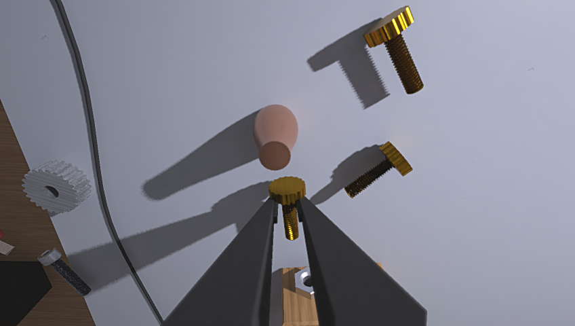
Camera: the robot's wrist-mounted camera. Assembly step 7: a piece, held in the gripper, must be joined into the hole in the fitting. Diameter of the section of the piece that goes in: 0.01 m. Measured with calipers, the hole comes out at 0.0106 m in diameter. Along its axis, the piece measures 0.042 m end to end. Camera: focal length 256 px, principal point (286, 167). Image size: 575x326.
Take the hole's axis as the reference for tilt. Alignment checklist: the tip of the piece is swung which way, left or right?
right
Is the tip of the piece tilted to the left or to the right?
The tip is tilted to the right.
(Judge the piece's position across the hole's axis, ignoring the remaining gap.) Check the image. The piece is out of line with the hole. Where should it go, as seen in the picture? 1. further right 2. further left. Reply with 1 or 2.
1
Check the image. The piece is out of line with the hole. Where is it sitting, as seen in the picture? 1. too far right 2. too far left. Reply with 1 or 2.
2
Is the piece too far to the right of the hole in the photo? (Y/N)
N
